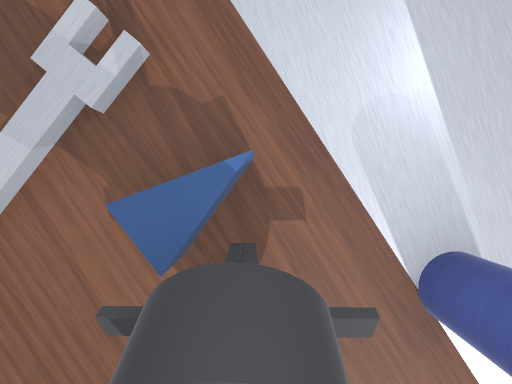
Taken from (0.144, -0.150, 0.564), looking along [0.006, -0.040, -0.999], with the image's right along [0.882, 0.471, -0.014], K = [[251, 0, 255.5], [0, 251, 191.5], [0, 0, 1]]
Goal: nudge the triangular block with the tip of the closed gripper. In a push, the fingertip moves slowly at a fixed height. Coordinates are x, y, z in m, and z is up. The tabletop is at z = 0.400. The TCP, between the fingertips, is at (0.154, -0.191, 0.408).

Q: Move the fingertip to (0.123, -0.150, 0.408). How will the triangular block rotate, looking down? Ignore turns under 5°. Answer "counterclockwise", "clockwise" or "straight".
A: counterclockwise

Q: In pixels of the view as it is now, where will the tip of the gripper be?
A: (229, 164)

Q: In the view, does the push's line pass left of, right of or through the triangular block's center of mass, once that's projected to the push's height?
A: Right of it

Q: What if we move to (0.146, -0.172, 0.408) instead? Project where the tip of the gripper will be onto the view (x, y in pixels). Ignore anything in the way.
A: (245, 213)
